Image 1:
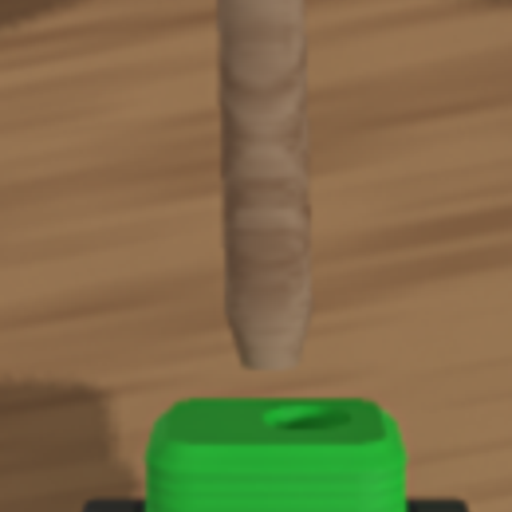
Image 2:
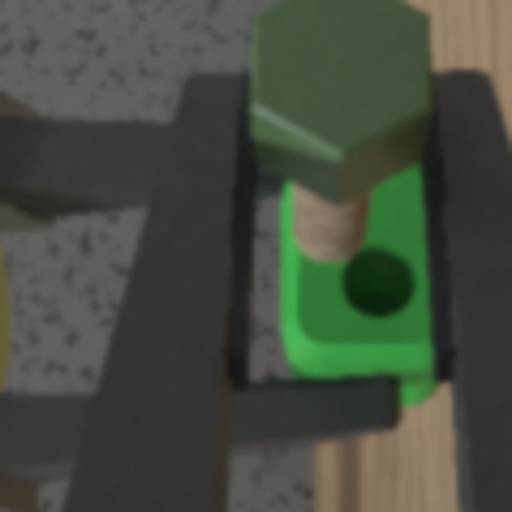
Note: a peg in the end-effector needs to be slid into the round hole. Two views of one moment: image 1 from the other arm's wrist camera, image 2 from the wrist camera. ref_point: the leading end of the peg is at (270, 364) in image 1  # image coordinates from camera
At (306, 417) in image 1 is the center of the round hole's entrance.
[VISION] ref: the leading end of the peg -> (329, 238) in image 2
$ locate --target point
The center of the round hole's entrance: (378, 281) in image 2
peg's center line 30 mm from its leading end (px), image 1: (262, 52)
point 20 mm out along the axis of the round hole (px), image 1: (307, 222)
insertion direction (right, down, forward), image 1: [0.00, 0.99, 0.13]
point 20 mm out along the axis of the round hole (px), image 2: (382, 243)
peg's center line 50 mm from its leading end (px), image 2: (339, 93)
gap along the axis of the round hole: 7.0 mm
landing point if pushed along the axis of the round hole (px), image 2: (329, 252)
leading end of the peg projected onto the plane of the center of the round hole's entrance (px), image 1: (270, 433)

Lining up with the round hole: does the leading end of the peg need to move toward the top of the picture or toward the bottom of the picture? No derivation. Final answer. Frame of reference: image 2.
down

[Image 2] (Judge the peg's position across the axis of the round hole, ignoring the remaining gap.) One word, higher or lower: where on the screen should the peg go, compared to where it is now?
lower

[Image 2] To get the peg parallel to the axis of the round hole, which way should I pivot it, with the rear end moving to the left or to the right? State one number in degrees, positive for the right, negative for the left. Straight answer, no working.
-2

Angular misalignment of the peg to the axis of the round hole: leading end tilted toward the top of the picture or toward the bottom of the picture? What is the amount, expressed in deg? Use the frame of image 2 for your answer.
down, 1°
